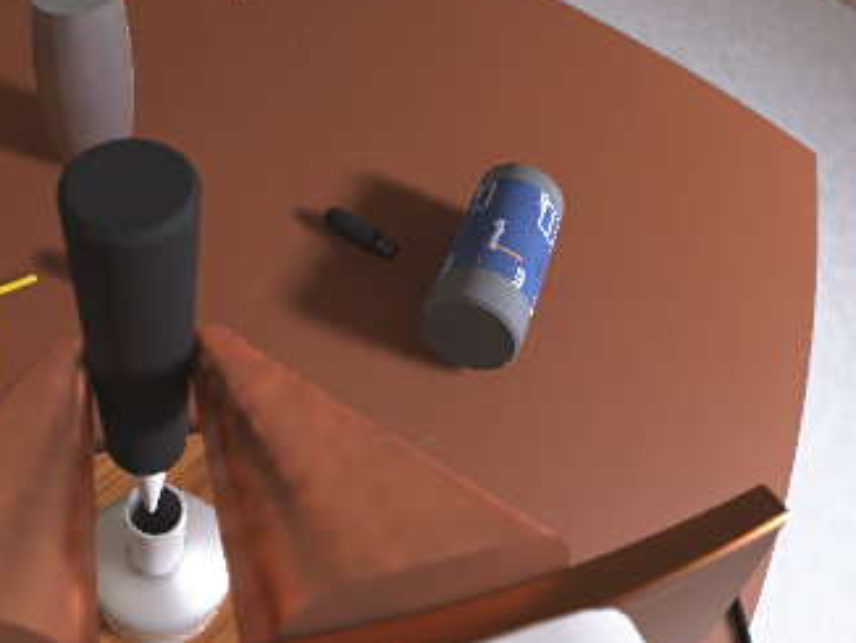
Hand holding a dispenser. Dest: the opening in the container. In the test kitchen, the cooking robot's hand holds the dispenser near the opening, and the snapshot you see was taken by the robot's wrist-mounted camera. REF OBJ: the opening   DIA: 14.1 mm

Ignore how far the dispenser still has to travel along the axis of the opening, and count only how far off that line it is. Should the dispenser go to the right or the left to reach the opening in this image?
The right
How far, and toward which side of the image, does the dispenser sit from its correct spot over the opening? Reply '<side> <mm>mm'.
left 1mm
